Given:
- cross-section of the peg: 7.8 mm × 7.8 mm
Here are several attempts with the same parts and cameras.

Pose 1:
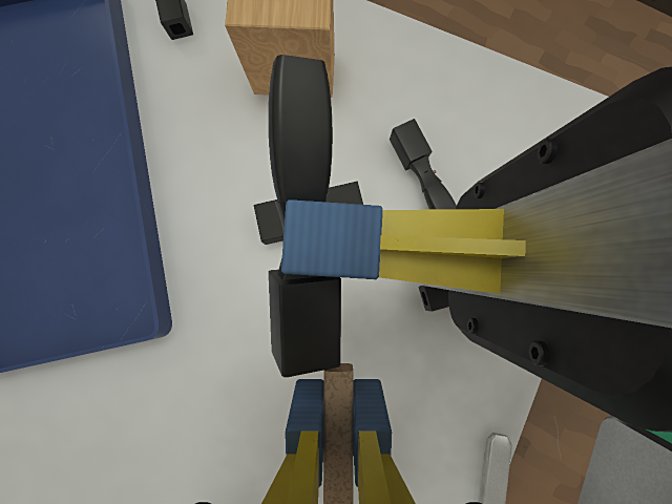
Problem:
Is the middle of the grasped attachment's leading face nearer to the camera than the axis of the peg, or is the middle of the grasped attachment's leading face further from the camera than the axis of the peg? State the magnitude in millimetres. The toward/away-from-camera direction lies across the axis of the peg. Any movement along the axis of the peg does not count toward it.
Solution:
0.0 mm

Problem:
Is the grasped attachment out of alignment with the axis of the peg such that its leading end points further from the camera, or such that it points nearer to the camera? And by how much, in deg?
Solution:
further, 14°

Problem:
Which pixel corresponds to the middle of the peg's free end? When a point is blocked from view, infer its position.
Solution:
(338, 367)

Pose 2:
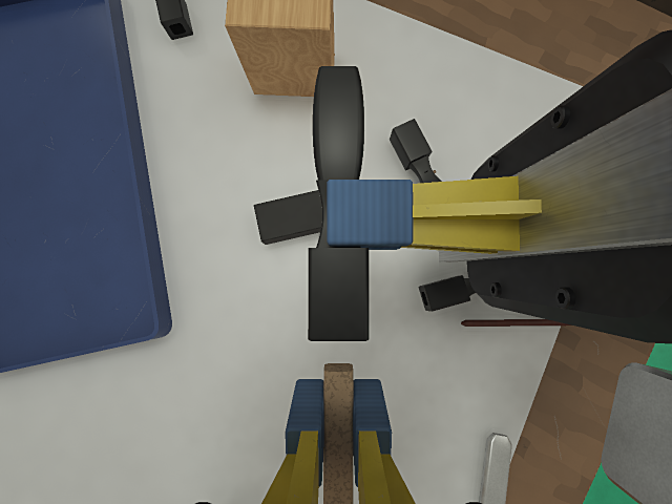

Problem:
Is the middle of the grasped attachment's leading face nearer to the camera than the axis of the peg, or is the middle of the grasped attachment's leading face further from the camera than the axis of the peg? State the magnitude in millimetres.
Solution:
0.0 mm

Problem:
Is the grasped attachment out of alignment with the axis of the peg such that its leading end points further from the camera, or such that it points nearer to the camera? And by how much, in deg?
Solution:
0°

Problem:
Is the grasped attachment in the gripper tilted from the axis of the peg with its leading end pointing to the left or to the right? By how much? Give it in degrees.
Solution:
0°

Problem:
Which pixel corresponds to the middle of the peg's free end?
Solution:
(338, 367)
